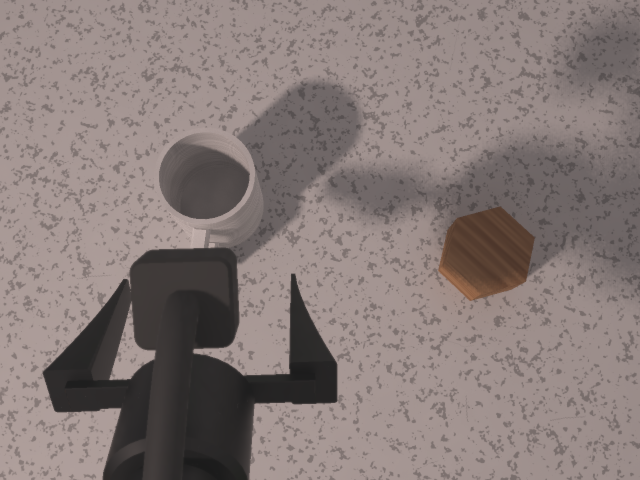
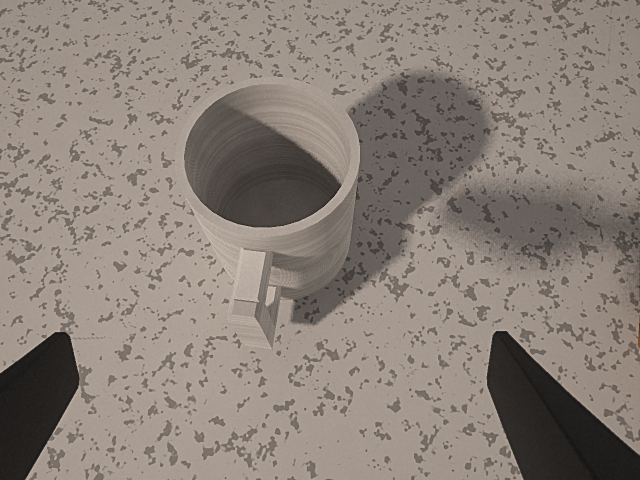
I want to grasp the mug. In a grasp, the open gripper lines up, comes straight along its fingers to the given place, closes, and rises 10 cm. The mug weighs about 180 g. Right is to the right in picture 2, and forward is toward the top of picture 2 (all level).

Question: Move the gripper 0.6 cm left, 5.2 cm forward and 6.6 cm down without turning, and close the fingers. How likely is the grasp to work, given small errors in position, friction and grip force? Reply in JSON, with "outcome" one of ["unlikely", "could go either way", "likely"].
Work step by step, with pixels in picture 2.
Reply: Open fingertips: [159, 250] and [408, 250]
Their height above the table: 6.2 cm
Way in: clear.
The fingers overlap it by 2.0 cm from their tips.
Width at the pads: 2.9 cm
Once gripped, the pads press on it head-on.
Weight: about 180 g
Center of mass: [275, 218]
The pads can hold that.
Answer: {"outcome": "likely"}

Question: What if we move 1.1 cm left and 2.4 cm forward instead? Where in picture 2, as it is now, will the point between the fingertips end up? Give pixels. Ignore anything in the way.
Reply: [242, 258]

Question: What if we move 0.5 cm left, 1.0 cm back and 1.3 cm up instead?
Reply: [251, 396]

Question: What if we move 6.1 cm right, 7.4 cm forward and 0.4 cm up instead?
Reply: [505, 84]
